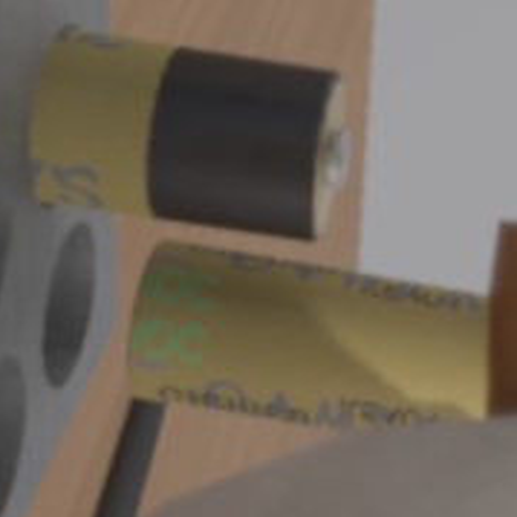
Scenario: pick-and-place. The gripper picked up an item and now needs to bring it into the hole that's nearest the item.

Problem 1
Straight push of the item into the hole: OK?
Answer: Yes. It's lined up and straight, so guide it straight in.
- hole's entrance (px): (70, 305)
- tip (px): (146, 316)
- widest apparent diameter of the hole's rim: 170 px
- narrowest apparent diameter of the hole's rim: 46 px
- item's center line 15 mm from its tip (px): (315, 345)
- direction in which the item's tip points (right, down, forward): [-0.98, -0.17, -0.08]
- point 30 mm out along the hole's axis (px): (408, 355)
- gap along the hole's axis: 6.7 mm
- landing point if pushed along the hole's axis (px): (71, 305)
